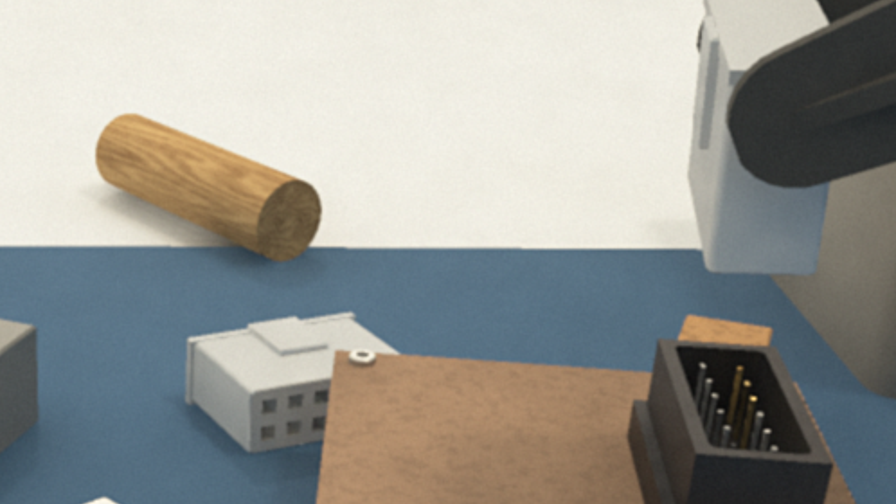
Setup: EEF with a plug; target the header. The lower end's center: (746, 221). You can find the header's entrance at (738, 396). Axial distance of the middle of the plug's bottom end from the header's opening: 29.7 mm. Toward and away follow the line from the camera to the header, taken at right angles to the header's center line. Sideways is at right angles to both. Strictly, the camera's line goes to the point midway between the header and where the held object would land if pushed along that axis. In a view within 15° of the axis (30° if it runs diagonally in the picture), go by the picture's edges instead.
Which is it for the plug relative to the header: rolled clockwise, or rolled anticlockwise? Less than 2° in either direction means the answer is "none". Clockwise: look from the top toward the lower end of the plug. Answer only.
Clockwise
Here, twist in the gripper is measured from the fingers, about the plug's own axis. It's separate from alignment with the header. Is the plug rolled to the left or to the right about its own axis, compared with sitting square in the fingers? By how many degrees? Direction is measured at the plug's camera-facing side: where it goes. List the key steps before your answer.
Across its lower end, its midline runs from (695, 221) to (798, 222)
Square in the fingers, that would run from (695, 221) to (798, 222)
So it's rolled about 0°
Answer: 0°
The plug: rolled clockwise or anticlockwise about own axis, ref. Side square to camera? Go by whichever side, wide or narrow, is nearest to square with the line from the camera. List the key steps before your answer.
Across its lower end, its midline runs from (695, 221) to (798, 222)
Square to the camera, that would run from (695, 218) to (799, 225)
So it's rolled about 8° anticlockwise
Answer: Anticlockwise
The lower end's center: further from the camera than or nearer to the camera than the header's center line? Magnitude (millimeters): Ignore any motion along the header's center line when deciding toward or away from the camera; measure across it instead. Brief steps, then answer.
Lower end at (746, 221), header at (738, 396)
Gap along the axis ≈ 29.7 mm
Pushed straight in, it lands at (711, 403)
Its miss has a component of 11.1 px nearer to the camera
Scale that way ≈ 2.51 px/mm
Offset = 11.1 / 2.51 = 4.4 mm
Answer: Nearer, 4.4 mm
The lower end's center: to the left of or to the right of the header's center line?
Left
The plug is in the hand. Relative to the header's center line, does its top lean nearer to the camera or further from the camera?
Nearer
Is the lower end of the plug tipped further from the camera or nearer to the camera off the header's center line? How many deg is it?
Further, 4°
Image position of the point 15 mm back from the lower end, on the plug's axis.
(759, 123)
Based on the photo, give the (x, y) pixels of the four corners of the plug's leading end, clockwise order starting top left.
(686, 174), (782, 175), (817, 276), (706, 273)
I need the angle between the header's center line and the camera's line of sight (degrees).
67°
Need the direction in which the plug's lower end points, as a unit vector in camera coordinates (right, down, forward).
[0.06, 0.86, 0.51]
